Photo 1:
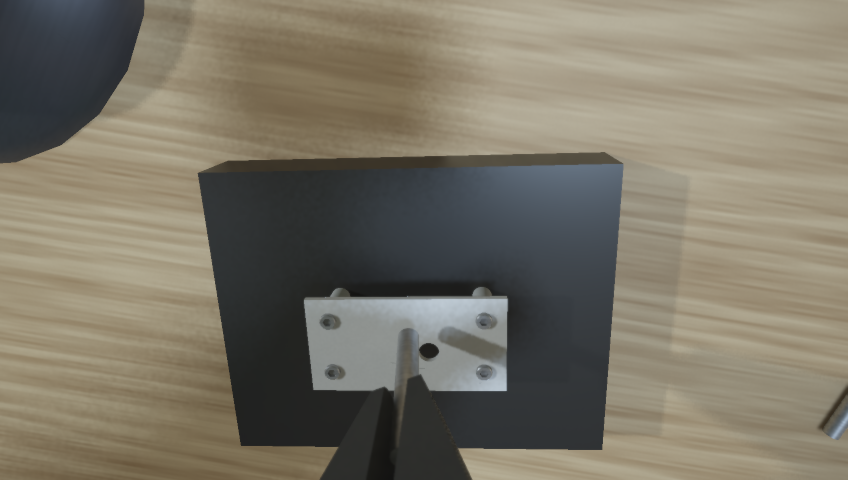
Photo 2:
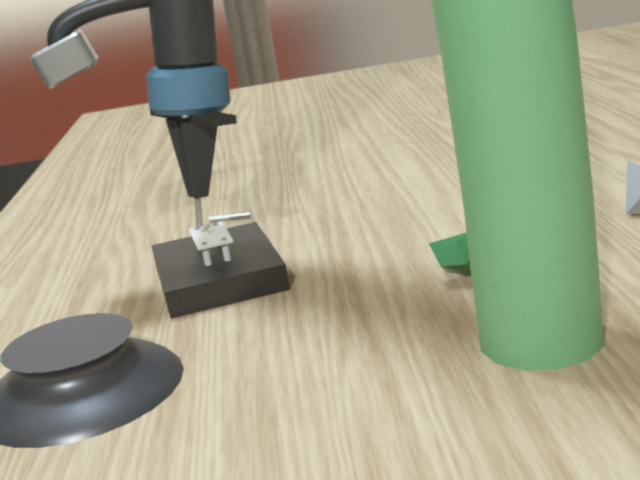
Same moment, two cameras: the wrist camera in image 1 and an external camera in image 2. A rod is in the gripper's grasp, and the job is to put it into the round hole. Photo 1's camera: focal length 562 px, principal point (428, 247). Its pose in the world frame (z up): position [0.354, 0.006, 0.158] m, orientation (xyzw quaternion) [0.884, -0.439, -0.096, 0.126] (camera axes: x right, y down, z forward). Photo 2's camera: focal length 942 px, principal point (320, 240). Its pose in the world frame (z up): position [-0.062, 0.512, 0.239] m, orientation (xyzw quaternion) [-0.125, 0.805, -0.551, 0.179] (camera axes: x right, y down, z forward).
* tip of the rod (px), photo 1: (408, 337)
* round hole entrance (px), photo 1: (428, 352)
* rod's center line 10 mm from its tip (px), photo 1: (407, 364)
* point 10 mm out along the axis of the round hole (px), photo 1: (426, 373)
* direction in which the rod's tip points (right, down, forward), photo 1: [-0.01, -0.43, 0.90]
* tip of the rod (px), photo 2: (199, 226)
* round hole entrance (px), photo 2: (211, 231)
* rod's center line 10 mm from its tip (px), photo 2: (198, 212)
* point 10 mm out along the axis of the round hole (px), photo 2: (208, 218)
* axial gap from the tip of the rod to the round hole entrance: 7 mm
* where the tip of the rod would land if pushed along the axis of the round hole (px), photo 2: (201, 235)
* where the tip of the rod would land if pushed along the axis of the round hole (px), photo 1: (411, 323)

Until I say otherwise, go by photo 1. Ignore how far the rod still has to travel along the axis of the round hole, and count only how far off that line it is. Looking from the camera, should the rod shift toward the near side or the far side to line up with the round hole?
Far side

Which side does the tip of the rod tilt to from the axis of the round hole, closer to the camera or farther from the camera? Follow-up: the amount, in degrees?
7 deg closer

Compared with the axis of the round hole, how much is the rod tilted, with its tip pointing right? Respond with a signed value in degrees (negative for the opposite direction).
-5

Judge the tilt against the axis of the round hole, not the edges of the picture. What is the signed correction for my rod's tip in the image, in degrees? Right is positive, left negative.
5°
